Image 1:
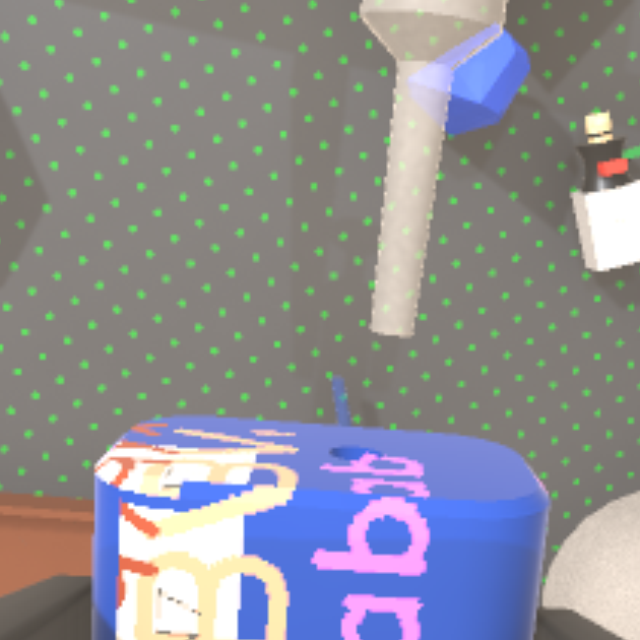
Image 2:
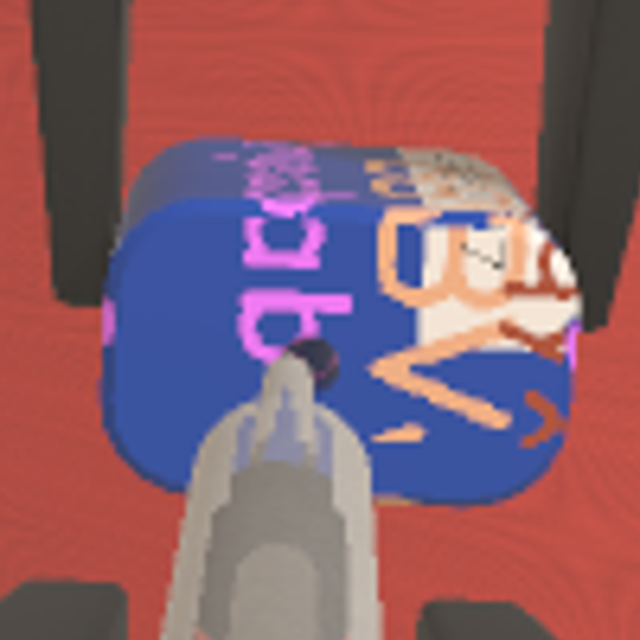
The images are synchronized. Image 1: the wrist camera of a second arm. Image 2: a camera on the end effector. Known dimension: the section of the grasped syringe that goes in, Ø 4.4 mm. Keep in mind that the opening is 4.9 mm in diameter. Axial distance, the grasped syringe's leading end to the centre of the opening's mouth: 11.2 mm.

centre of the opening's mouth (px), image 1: (356, 453)
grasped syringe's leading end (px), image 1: (391, 332)
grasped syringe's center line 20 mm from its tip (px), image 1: (423, 83)
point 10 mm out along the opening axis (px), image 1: (365, 341)
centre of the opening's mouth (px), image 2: (308, 366)
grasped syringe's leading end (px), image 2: (288, 378)
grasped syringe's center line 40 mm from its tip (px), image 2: (276, 570)
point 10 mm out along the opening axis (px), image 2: (313, 401)
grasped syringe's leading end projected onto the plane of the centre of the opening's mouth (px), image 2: (284, 341)
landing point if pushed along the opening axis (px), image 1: (380, 461)
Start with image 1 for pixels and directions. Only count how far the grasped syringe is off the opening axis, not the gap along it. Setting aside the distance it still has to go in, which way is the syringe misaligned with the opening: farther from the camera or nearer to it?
Nearer
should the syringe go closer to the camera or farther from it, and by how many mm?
farther from the camera, 2 mm
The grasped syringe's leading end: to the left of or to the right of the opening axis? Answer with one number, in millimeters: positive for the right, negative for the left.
+2
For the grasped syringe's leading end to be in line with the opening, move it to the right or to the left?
left
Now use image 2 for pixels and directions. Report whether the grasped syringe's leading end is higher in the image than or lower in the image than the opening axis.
higher
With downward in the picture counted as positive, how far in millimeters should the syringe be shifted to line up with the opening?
+2 mm
